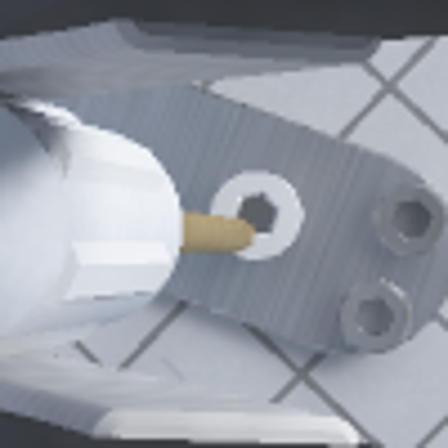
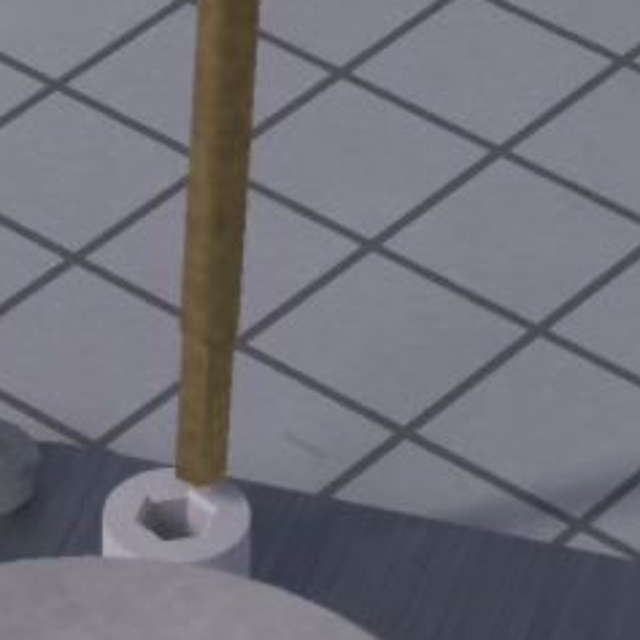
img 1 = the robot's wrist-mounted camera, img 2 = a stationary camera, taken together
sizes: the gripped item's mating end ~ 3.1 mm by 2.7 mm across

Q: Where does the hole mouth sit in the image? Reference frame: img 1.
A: (255, 215)
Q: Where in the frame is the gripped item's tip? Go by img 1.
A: (239, 235)
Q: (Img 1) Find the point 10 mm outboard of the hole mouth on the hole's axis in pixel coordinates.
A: (247, 215)
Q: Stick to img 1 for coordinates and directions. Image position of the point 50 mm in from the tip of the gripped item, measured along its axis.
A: (163, 231)
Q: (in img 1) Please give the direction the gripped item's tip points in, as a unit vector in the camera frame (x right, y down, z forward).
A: [0.23, -0.02, 0.97]
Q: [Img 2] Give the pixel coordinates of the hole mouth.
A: (176, 514)
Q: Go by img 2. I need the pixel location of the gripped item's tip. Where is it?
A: (200, 471)
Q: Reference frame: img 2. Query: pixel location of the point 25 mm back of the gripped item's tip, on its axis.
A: (223, 97)
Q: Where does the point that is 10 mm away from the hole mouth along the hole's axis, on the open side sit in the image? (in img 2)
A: (177, 368)
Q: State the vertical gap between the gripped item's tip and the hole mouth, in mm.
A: 1 mm
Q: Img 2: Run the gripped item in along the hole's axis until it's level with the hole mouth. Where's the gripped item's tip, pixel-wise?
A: (199, 492)
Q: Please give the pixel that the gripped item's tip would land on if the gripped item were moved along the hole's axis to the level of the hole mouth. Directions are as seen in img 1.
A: (240, 235)
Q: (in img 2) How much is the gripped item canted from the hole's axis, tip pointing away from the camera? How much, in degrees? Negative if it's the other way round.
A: 1
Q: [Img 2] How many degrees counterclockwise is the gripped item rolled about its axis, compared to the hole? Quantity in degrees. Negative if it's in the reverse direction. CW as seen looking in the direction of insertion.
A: 17
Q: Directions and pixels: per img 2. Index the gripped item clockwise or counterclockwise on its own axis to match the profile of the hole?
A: clockwise
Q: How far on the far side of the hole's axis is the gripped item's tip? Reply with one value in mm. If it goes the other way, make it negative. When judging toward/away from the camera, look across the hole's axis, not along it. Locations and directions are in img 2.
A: 2
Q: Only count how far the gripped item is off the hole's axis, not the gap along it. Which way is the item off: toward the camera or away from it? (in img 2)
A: Away from the camera, 2 mm.
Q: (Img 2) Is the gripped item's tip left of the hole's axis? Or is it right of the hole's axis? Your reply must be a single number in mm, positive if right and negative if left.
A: 1
